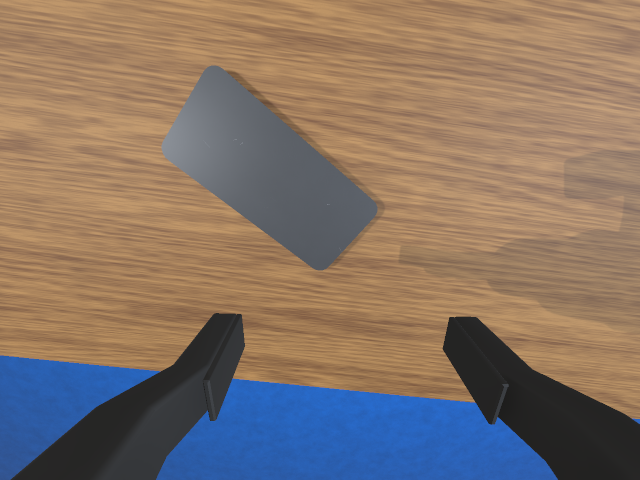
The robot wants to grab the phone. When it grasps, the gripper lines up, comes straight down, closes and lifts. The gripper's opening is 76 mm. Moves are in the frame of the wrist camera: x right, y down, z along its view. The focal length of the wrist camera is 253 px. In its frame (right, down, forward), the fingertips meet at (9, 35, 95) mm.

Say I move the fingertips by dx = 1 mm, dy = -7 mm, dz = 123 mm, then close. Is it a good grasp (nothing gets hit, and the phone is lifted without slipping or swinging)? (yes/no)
no
